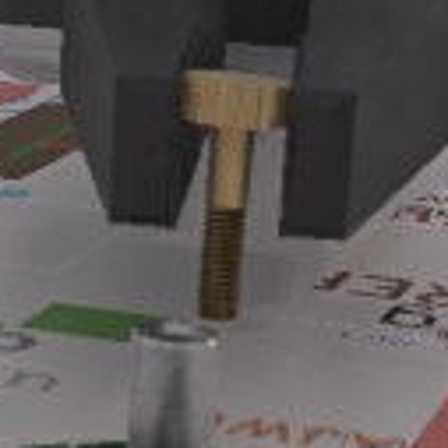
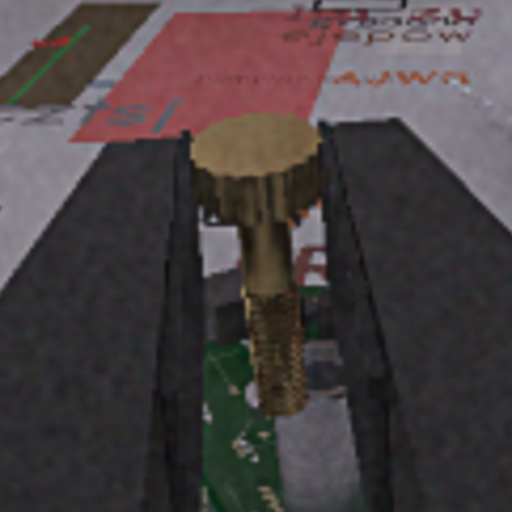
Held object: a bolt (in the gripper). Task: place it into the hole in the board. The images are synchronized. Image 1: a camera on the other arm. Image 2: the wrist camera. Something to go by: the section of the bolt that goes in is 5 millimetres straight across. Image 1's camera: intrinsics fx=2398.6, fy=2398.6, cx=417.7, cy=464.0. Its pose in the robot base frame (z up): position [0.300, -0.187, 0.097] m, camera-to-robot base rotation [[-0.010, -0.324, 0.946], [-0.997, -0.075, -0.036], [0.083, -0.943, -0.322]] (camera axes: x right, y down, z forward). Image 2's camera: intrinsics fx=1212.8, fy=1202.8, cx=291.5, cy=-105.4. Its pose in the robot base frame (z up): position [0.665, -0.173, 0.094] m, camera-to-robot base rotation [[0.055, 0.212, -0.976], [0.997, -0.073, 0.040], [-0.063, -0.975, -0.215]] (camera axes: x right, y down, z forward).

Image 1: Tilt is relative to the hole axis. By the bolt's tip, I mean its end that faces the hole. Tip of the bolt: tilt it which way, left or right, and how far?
1.9° to the right
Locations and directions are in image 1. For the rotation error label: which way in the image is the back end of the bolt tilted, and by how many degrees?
Right, 1.9°
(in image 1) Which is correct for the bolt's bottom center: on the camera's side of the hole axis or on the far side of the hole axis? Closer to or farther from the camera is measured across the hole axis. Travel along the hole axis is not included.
Far side
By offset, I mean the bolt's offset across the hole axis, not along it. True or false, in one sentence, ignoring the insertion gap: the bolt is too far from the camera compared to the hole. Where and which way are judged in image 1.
True, it is too far from the camera.
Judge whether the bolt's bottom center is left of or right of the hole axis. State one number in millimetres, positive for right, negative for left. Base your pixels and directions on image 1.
+4.4
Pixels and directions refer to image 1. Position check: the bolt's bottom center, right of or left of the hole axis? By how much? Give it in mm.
Right, 4.4 mm
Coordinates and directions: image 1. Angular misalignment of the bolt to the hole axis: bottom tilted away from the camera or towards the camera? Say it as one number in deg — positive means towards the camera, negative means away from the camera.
+3.4
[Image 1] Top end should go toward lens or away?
toward
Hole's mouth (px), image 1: (176, 331)
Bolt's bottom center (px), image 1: (216, 319)
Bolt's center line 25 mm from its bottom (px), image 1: (236, 99)
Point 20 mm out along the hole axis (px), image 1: (185, 155)
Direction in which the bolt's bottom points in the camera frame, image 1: [-0.11, 0.96, 0.26]
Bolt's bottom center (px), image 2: (282, 401)
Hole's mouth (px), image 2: (321, 367)
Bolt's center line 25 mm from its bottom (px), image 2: (257, 166)
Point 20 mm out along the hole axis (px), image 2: (309, 181)
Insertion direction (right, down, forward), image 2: [0.06, 0.97, 0.22]
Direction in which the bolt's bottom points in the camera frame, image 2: [0.09, 0.96, 0.28]
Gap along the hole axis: 0.3 mm
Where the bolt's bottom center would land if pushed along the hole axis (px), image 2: (283, 404)
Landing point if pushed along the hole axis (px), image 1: (216, 321)
